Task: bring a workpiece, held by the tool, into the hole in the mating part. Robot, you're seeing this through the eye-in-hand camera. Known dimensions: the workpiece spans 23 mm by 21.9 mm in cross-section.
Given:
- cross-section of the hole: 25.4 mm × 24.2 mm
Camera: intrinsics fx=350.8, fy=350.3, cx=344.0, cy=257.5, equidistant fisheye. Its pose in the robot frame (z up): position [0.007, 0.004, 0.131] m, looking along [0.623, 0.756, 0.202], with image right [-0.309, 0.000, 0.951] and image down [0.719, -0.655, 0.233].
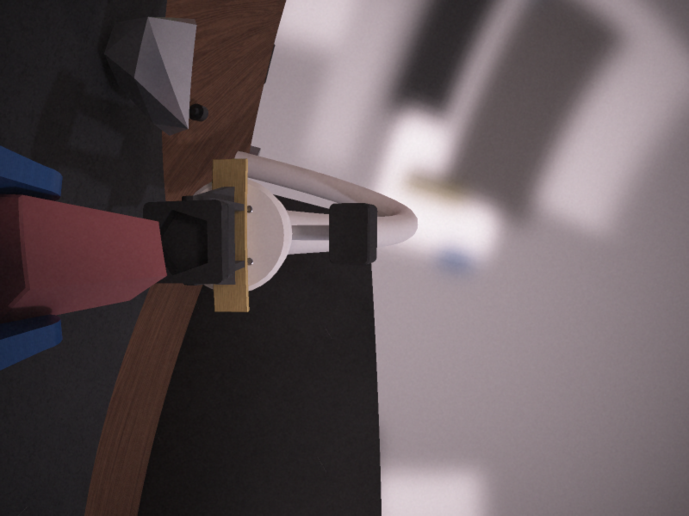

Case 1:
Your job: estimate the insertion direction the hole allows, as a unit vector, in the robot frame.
[0.59, 0.81, 0.07]

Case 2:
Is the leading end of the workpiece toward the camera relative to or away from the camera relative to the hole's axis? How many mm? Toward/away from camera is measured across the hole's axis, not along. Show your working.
Tip at (133, 255), hole at (180, 242)
Gap along the axis ≈ 41.2 mm
Pushed straight in, it lands at (183, 246)
Its miss has a component of 1.8 px toward the camera
Scale that way ≈ 2.4 px/mm
Offset = 1.8 / 2.4 = 0.8 mm
=> 0.8 mm toward

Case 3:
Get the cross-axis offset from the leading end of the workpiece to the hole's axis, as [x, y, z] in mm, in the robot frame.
[-1.1, 0.9, -1.4]

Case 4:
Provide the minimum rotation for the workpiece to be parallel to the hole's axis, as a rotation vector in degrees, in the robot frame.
[-6, 4, 3]

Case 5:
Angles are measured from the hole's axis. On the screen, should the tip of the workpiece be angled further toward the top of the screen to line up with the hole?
Yes

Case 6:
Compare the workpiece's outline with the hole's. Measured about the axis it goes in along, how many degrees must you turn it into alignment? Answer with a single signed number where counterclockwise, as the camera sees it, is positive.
-11 degrees

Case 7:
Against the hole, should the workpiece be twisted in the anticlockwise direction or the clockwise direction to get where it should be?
clockwise

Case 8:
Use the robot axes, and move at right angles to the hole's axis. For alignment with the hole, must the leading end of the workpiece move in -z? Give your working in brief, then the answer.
Move down in the image ≈ -1.8 mm, along [0.74, -0.57, 0.37]
Move away from the camera ≈ 0.8 mm, along [0.34, -0.16, -0.93]
z: -1.8 × 0.37 + 0.8 × -0.93 = -1.4 mm
=> Yes

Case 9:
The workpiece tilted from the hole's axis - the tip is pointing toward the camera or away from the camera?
Toward
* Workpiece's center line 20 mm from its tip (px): (86, 255)
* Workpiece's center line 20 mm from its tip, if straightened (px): (94, 263)
